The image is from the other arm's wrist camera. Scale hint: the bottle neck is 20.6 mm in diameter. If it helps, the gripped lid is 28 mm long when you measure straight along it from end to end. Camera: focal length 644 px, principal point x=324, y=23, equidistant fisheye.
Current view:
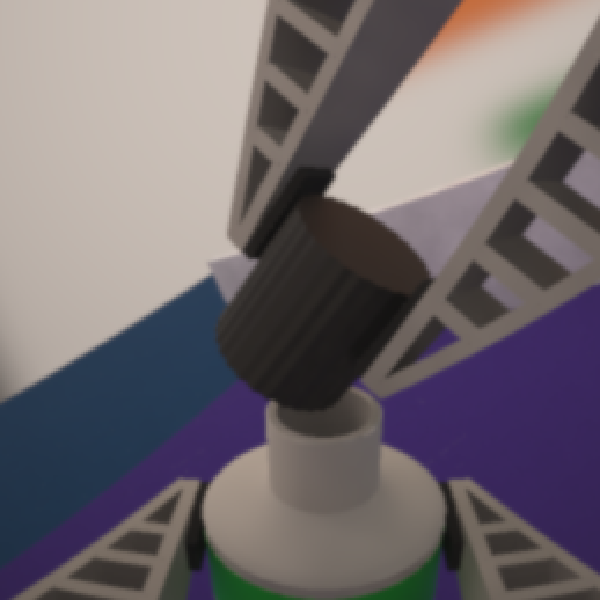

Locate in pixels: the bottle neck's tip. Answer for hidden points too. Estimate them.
x=324, y=410

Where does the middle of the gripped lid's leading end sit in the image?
x=280, y=357

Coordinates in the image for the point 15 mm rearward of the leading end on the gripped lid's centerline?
x=324, y=299

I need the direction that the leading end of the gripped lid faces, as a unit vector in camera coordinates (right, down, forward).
[-0.52, 0.84, 0.12]

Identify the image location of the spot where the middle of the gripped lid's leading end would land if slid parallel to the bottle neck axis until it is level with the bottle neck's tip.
x=281, y=398

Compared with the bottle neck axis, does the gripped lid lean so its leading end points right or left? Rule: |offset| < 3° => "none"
Left

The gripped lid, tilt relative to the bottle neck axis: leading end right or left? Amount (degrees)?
31.3° left

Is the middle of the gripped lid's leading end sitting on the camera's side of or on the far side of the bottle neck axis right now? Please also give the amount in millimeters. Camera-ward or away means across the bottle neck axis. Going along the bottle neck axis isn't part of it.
4.2 mm to the far side

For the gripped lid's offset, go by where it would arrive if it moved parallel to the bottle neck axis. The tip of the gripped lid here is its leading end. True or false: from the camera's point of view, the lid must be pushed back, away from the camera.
False

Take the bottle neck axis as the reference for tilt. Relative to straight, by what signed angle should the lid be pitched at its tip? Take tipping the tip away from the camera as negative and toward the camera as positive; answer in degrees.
+9.0°

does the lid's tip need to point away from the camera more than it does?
no

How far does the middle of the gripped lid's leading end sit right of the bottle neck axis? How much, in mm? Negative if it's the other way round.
-7.6

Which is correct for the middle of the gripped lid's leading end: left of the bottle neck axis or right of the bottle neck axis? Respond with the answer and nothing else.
Left
